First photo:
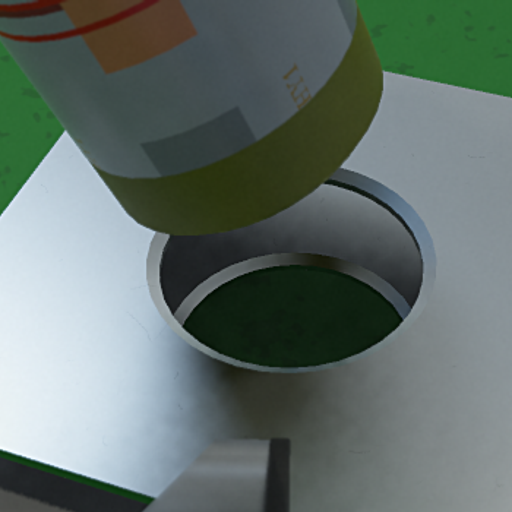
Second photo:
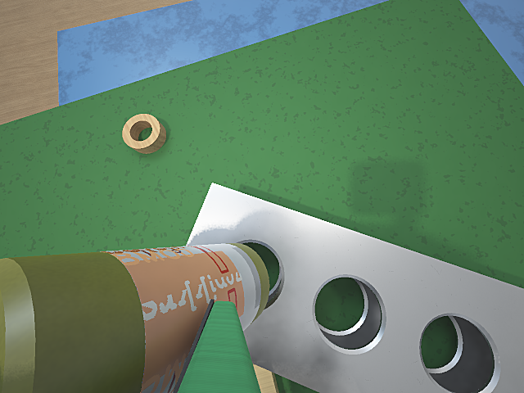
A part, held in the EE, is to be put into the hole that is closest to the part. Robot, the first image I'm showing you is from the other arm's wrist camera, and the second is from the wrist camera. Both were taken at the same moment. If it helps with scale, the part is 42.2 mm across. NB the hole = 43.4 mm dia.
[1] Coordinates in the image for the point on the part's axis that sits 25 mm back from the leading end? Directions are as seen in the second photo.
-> [206, 293]
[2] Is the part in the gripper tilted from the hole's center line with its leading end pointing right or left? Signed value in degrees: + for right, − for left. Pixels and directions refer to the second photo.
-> 21.8
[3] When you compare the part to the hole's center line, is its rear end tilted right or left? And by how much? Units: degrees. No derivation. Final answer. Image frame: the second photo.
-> 21.8° left
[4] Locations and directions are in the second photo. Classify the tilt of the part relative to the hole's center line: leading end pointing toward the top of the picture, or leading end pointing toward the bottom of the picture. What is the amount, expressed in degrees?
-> 0.6° down
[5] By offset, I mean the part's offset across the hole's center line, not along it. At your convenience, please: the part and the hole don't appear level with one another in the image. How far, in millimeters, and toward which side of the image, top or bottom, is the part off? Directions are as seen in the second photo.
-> Toward the top, 1.4 mm
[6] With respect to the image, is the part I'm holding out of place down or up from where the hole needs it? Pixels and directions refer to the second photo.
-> up
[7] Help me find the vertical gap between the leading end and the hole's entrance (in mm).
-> 23.7
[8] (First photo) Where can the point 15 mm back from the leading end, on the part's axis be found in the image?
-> [202, 50]
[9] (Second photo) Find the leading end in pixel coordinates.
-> [236, 281]
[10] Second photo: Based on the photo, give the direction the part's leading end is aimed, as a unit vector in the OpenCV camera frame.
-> [0.40, 0.19, 0.89]
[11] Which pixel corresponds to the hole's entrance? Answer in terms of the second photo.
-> [250, 274]
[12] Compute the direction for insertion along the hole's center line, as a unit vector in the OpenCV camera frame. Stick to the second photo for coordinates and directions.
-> [0.04, 0.20, 0.98]
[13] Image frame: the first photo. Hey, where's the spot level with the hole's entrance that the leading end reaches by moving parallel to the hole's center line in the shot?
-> [257, 252]
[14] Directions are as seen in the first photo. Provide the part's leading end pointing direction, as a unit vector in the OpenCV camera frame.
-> [0.39, 0.54, 0.75]
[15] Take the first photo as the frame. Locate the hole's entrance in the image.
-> [291, 258]
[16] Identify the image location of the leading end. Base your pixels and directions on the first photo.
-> [249, 135]
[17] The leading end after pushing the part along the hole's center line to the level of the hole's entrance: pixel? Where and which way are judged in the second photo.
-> [242, 272]
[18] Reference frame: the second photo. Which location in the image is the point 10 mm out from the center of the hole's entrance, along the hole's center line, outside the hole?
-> [248, 278]
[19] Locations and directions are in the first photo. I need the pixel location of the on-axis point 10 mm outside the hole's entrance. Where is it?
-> [289, 213]
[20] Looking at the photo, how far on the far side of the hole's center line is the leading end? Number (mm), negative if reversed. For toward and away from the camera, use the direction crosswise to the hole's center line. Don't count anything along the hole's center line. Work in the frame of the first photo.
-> 1.7
